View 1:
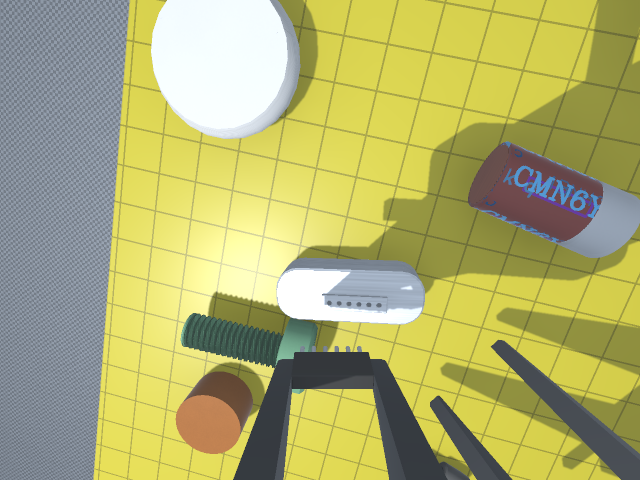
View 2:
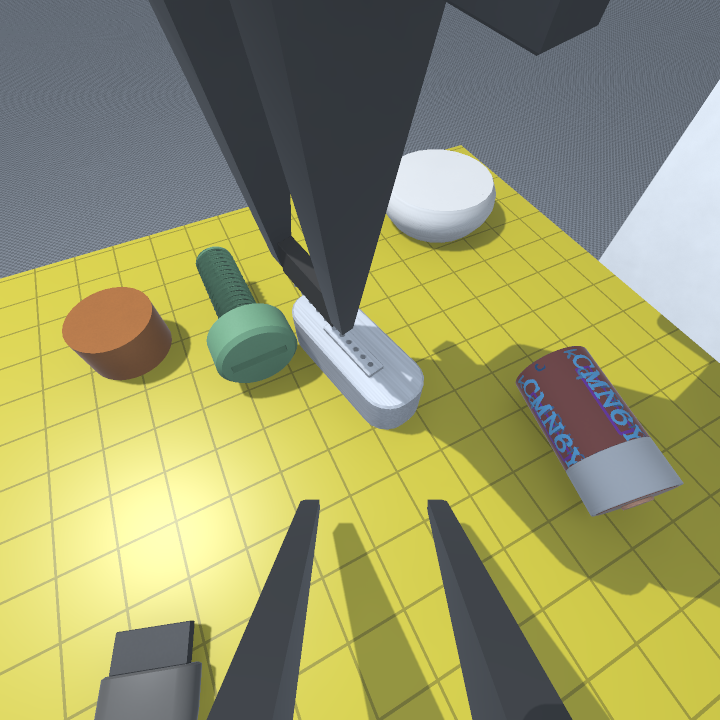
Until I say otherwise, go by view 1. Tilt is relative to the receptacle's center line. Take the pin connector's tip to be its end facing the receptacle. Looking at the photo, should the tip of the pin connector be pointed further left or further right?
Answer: It should be pointed further right.
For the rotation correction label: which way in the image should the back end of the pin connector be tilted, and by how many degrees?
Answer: Left, 6.8°
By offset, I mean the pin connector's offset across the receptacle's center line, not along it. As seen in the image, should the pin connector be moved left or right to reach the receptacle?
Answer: Right
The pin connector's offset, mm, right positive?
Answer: -9 mm
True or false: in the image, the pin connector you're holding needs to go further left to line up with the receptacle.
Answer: False
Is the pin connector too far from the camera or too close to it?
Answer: Too far from the camera, by 11 mm.
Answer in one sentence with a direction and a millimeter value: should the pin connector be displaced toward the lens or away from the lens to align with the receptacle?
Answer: It should be displaced 11 mm toward the lens.
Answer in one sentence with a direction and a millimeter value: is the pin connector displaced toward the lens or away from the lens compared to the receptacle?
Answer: It is displaced 11 mm away from the lens.
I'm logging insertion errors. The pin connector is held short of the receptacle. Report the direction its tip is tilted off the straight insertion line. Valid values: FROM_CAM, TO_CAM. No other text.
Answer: TO_CAM
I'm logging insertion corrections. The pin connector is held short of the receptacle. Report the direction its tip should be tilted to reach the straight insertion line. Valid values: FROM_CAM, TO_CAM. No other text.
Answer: FROM_CAM
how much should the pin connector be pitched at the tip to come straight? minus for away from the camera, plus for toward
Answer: -2.5°
